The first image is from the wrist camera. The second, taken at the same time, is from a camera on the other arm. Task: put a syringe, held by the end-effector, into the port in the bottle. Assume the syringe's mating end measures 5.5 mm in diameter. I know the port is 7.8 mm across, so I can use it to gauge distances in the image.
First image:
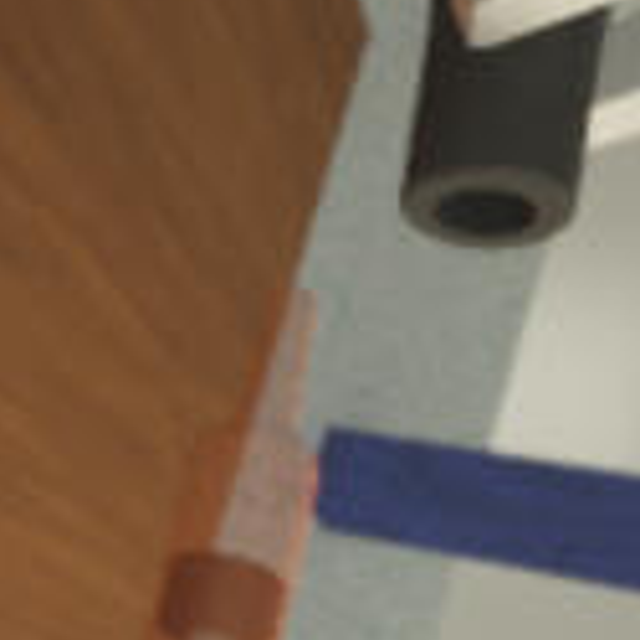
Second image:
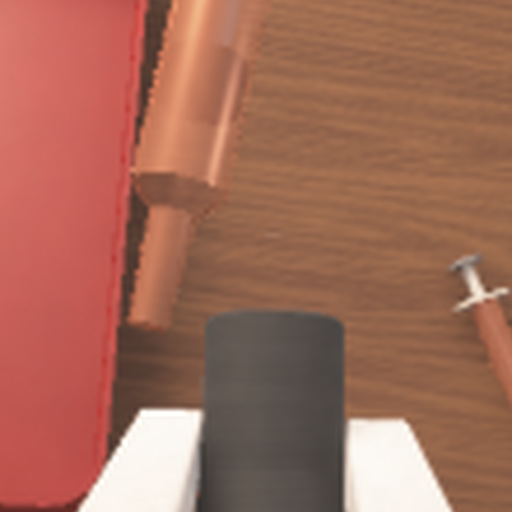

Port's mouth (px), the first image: (484, 213)
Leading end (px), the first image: (293, 297)
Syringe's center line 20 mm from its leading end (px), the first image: (245, 501)
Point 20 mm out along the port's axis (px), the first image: (442, 470)
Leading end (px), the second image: (148, 326)
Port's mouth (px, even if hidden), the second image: (275, 321)
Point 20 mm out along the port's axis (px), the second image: (279, 123)
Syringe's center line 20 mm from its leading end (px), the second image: (186, 159)
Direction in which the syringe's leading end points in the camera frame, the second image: [-0.19, 0.94, -0.28]
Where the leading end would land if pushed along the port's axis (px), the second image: (147, 345)
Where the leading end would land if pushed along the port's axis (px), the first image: (297, 275)
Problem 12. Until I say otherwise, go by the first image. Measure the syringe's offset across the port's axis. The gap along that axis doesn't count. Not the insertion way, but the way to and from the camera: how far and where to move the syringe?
15.3 mm closer to the camera
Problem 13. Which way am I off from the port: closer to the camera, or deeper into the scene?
Deeper into the scene.
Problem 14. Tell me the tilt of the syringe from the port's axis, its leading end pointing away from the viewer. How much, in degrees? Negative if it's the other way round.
+9
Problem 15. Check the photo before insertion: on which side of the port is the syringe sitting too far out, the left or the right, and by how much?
The left, 14.3 mm
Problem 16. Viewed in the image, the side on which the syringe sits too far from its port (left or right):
Left
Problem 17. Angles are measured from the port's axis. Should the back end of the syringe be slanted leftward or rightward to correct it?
It should be slanted rightward.
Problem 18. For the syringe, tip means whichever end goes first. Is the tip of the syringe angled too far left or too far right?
Too far right
